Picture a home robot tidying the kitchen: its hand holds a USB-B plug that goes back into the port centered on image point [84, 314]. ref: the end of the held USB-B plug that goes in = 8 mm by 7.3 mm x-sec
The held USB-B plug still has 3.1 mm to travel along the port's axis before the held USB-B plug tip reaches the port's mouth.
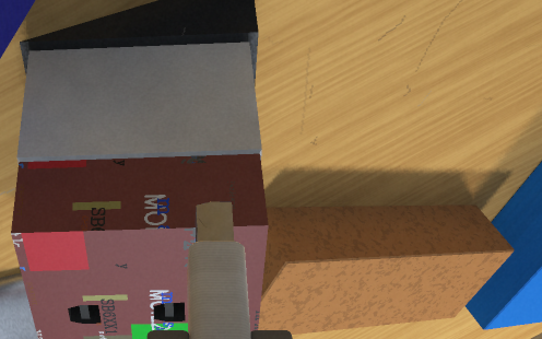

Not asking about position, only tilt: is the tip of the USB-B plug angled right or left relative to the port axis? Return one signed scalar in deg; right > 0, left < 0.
1
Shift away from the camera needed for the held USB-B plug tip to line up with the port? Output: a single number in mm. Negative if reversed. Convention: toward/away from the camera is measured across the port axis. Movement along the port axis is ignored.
44.3
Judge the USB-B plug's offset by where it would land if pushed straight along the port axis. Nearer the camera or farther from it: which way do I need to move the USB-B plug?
Farther from it.
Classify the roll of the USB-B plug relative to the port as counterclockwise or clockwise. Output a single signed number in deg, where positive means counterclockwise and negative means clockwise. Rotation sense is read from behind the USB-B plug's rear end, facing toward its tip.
-3
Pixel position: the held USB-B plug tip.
(212, 212)
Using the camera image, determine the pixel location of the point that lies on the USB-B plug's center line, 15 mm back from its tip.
(215, 272)
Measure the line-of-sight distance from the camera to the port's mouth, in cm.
23.0 cm
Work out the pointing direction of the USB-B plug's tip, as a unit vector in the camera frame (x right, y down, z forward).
[0.02, -0.81, 0.59]
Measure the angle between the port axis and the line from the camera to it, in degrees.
57
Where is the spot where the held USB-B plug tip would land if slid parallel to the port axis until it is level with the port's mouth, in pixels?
(212, 201)
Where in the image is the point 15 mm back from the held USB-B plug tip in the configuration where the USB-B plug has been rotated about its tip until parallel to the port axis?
(216, 270)
